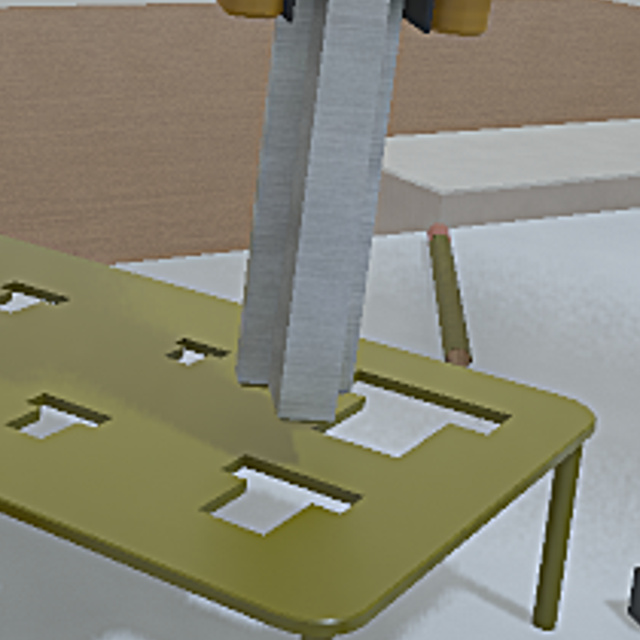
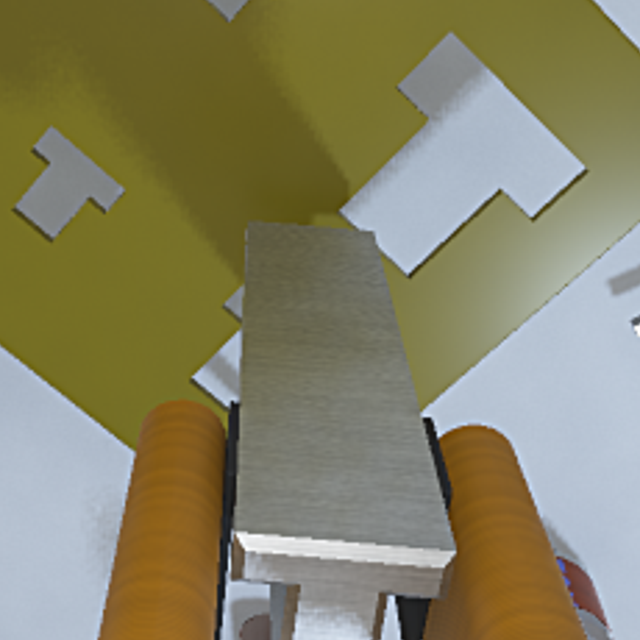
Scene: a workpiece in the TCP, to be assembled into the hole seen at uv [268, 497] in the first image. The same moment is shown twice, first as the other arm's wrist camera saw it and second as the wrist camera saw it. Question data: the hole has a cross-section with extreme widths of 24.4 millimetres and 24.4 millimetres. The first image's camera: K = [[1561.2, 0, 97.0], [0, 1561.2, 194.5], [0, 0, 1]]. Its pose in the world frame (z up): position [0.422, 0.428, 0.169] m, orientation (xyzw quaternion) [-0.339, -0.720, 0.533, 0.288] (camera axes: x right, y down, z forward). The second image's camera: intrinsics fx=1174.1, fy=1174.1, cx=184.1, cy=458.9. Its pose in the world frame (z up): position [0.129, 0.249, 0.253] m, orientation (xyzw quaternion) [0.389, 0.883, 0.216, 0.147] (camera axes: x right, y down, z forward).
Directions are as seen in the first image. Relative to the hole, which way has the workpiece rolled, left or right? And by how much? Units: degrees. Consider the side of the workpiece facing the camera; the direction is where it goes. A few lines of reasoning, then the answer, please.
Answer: Across its tip, its midline runs from (245, 398) to (349, 407)
Matched to the hole, that would run from (253, 388) to (343, 418)
So it's rolled about 37° right
Answer: Right, 37°

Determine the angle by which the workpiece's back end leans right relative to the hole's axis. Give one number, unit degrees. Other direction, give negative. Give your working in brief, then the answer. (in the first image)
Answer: Tip at (297, 402)
50 mm back along its center line: (330, 137)
If it were straight, that would be at (322, 137)
The difference has a component of 8.0 px right
At about 5.77 px/mm, that's 8.0 / 5.77 = 1.4 mm
Its back end leans asin(1.4 / 50) = 2° that way, so its tip points left
Answer: 2

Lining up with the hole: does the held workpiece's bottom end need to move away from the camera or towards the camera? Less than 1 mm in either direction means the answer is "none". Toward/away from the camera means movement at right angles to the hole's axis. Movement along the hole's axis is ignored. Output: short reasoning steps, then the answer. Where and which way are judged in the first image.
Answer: The first image: tip at (297, 402), hole at (268, 497)
The second image: tip at (303, 282), hole at (256, 360)
Let g be the gap along the axis, d the offset away from the first image's camera, and s the offset to the right in the first image
s ≈ 3.6 mm
In the first image it looks 17.6 mm out along the axis: 0.9 g + 0.44 d = 17.6
In the second image it looks -14.2 mm out along the axis: 0.42 g - 0.89 d + 0.15 s = -14.2
Solving: g = 9.3 mm, d = 21.0 mm
Answer: Towards

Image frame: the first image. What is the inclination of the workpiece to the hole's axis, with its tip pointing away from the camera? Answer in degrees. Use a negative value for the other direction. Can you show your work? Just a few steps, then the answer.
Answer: If it were straight, the workpiece would be seen about 68° from end-on
It's seen about 69° from end-on
Its back end leans 69 - 68 = 1° away from the camera, so its tip points towards the camera
Answer: -1
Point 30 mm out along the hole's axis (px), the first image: (283, 334)
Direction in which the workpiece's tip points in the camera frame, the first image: [-0.08, 0.97, 0.25]
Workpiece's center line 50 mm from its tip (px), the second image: (313, 411)
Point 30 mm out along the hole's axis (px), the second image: (249, 436)
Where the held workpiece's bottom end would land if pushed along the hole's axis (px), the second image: (303, 264)
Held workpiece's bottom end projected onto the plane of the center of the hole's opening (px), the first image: (292, 449)
